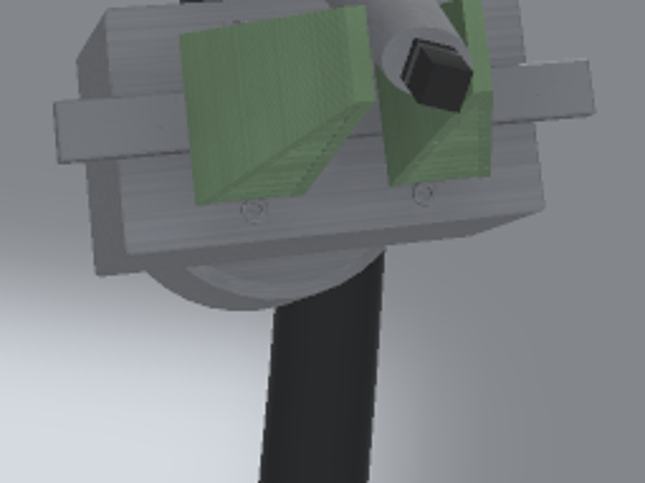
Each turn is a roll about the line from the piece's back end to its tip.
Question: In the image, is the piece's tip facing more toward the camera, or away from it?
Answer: toward
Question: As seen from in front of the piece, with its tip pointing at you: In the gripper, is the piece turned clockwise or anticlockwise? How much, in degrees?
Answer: 17° clockwise
